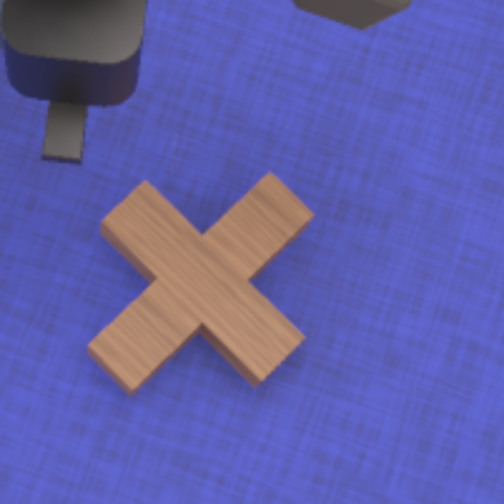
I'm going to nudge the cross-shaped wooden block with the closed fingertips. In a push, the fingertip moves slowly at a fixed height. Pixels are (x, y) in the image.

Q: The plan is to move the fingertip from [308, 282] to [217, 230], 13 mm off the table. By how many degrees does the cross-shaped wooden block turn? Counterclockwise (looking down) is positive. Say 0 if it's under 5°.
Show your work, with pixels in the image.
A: In the image, it goes mostly left.
The center of mass is at [200, 284].
The push's line passes above the center of mass.
Pushing left, above the center of mass, turns it counterclockwise.
Answer: 28
